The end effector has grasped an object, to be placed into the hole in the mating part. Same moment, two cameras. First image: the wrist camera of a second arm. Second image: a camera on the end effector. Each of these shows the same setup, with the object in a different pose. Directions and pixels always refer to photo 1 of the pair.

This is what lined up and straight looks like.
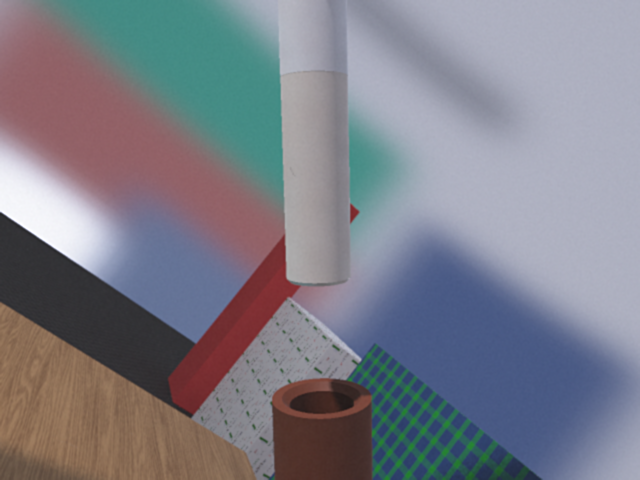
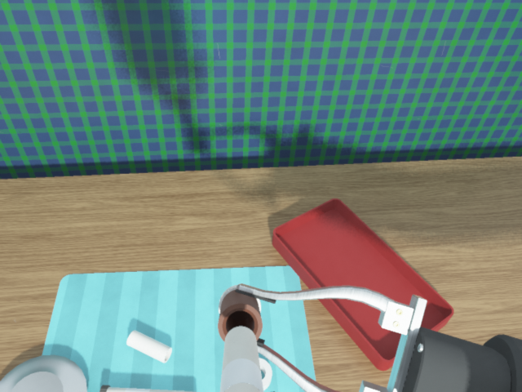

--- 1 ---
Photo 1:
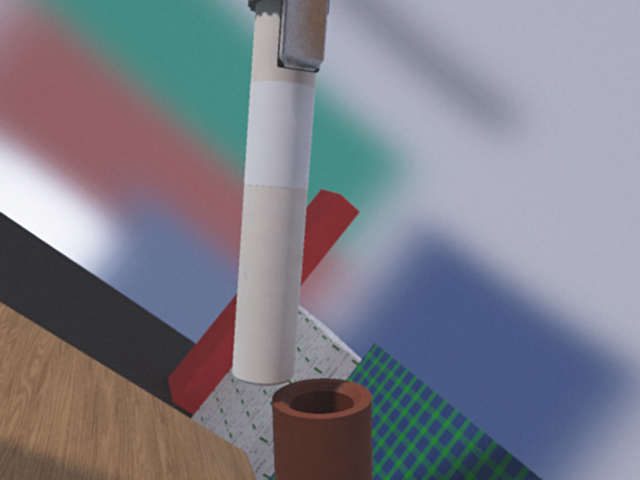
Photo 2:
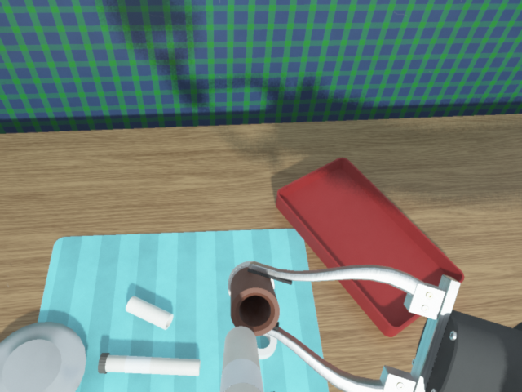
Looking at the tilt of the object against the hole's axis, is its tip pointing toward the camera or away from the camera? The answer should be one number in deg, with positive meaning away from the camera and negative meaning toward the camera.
-2.1
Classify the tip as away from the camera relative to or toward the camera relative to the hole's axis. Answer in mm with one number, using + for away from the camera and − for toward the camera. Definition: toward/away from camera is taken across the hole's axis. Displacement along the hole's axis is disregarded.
4.5
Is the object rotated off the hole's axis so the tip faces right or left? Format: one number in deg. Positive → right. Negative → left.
-5.8
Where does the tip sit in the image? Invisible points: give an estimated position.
[263, 376]
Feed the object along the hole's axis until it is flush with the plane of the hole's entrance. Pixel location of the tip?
[263, 392]

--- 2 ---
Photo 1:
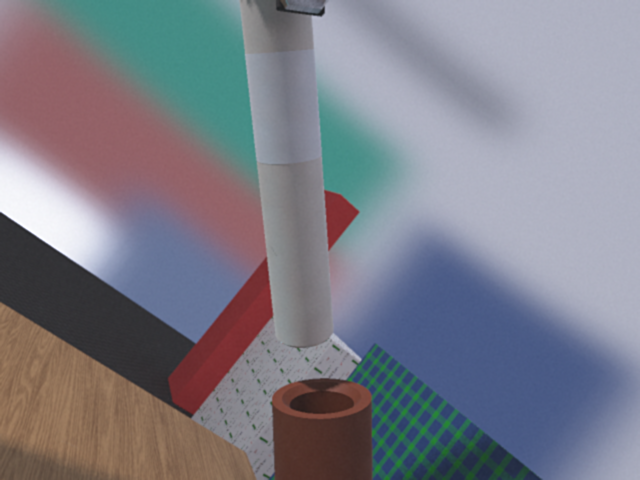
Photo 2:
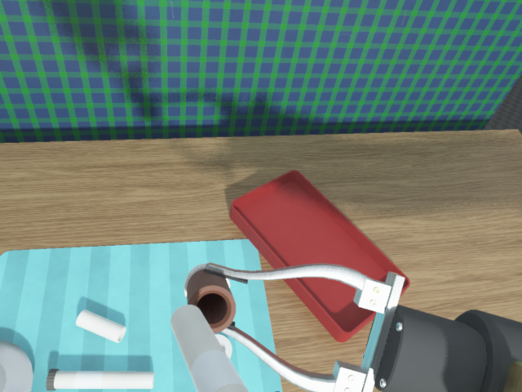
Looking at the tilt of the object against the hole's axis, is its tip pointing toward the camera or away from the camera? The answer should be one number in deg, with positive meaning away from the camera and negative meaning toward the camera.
12.1
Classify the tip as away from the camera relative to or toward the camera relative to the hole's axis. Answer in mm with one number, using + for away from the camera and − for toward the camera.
13.4
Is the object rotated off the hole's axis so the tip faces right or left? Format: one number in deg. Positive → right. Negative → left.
2.9
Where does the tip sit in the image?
[304, 334]
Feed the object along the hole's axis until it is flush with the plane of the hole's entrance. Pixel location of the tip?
[306, 378]
